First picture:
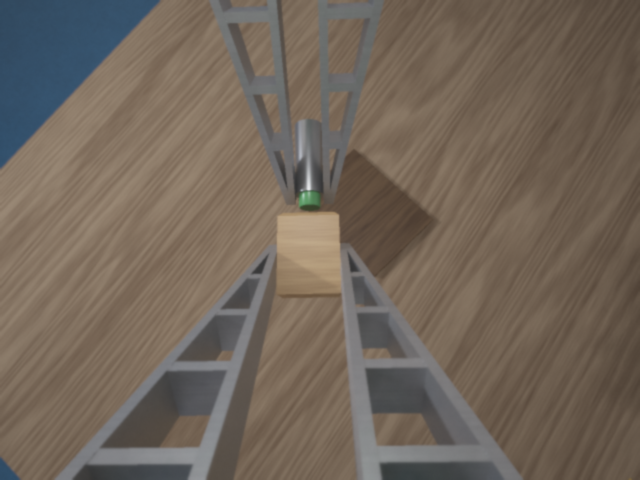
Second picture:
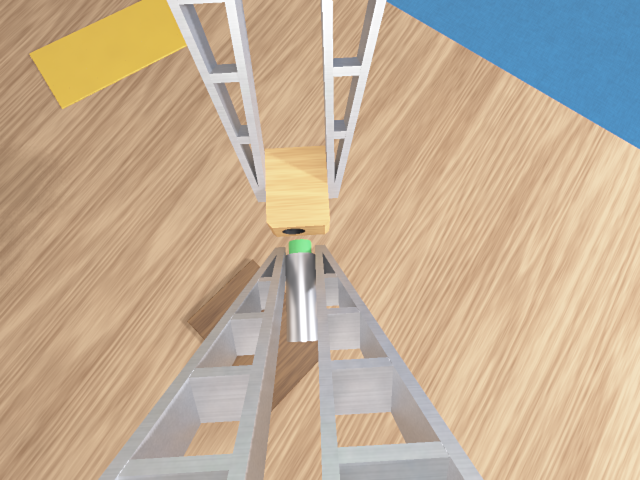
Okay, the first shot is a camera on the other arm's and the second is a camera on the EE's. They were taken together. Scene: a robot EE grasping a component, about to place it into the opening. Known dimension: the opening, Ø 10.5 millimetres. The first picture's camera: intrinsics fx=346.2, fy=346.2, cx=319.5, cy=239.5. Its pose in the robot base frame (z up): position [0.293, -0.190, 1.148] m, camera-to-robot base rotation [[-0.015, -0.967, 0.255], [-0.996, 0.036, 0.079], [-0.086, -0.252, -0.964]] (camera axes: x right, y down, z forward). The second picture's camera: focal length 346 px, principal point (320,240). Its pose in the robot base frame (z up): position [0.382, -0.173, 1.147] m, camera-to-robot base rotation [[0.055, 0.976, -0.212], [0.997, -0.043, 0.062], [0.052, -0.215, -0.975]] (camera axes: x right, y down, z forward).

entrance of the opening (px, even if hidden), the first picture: (315,217)
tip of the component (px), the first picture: (309,207)
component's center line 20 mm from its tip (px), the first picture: (309,168)
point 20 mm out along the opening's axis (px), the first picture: (314,178)
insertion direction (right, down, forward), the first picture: [0.02, 0.97, -0.24]
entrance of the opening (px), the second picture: (293,231)
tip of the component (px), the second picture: (299,241)
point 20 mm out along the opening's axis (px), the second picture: (295,275)
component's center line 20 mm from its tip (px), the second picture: (301,286)
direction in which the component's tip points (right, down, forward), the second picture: [-0.06, -0.97, 0.22]
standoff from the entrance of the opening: 4.9 mm
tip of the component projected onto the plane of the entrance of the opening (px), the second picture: (299,231)
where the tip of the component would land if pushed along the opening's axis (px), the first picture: (309,217)
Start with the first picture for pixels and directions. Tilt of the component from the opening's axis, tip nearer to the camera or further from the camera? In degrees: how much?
0.0 degrees
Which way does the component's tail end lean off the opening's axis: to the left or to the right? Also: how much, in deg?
0.0 degrees
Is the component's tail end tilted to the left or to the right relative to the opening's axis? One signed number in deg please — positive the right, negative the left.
0.0
